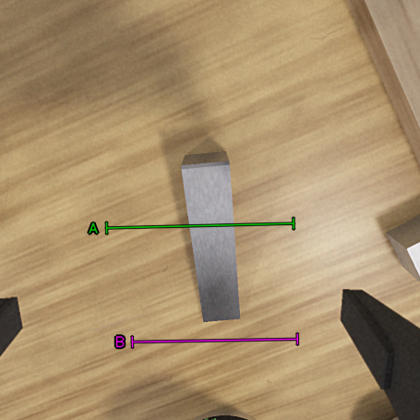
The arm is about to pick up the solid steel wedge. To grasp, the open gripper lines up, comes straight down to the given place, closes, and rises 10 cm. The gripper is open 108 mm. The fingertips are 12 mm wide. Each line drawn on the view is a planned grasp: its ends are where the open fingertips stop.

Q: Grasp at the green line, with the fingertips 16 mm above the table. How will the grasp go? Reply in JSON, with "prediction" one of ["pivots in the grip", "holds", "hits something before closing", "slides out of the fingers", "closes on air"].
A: {"prediction": "holds"}
